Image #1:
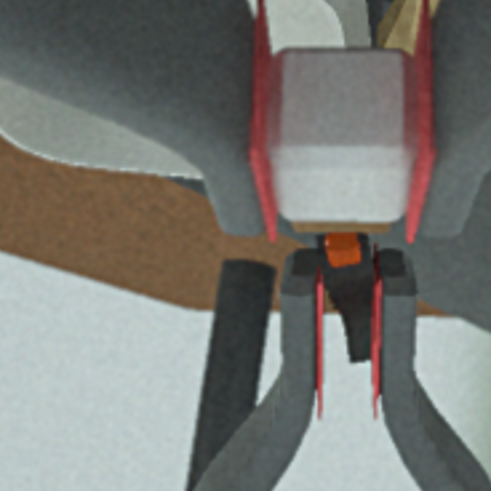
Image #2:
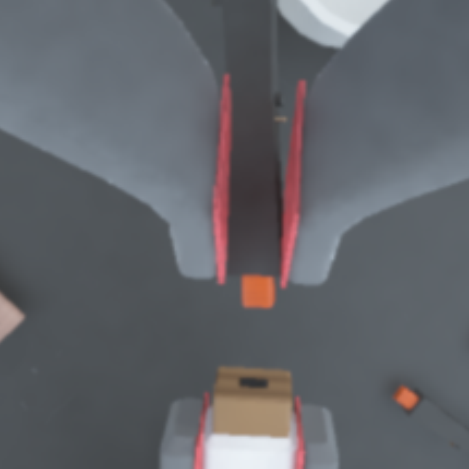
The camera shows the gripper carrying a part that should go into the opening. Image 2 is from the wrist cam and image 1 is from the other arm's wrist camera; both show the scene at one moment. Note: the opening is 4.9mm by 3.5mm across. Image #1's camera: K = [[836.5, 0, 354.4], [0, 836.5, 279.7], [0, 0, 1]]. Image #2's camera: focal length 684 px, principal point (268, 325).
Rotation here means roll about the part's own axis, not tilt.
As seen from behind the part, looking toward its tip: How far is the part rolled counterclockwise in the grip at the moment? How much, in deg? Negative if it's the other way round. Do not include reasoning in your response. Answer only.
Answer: -8
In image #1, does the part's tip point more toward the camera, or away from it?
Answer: Toward
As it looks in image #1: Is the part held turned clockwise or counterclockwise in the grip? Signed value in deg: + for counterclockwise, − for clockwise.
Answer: 8
